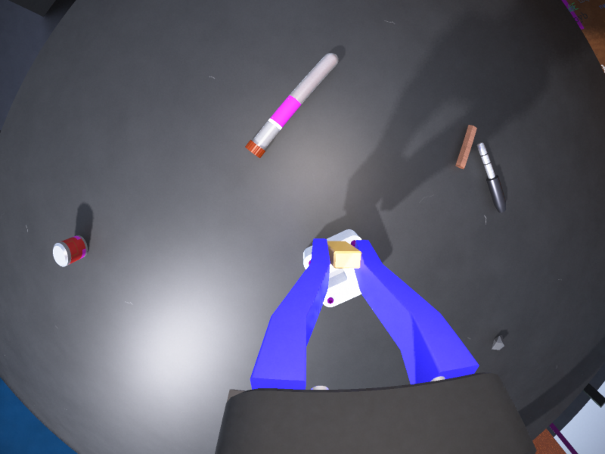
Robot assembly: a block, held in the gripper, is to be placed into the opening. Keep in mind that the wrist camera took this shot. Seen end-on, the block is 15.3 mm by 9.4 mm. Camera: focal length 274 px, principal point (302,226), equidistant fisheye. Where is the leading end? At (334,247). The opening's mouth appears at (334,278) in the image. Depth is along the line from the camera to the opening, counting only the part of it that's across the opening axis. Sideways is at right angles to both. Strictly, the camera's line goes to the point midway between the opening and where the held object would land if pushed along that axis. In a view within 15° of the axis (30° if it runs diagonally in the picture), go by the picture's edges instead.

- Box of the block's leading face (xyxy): [323, 242, 344, 253]
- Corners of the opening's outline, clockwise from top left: (320,277), (342,267), (348,279), (326,289)
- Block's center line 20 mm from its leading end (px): (342,254)
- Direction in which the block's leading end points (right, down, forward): [-0.10, -0.12, 0.99]
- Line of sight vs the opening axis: 24°
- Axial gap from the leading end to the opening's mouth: 2.8 mm
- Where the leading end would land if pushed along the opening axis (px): (333,246)
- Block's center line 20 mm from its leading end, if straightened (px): (339,257)
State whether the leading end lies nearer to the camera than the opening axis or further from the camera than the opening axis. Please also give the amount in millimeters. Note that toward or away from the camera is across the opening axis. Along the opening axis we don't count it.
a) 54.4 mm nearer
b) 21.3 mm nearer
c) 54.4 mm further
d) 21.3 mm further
b
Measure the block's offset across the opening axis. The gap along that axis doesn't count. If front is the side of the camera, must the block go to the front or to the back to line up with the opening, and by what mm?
To the back, 21.3 mm.
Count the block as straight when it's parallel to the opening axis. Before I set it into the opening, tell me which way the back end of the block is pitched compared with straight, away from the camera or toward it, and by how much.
Toward the camera by 3°
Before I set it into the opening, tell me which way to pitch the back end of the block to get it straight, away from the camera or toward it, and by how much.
Away from the camera by 3°
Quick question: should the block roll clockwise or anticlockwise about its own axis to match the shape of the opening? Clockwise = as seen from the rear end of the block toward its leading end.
Anticlockwise
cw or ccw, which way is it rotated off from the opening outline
cw
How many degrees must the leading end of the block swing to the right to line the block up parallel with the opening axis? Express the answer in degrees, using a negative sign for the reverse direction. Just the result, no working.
+6
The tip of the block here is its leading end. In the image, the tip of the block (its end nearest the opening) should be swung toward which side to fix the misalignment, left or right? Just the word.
right
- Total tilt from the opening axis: 7°
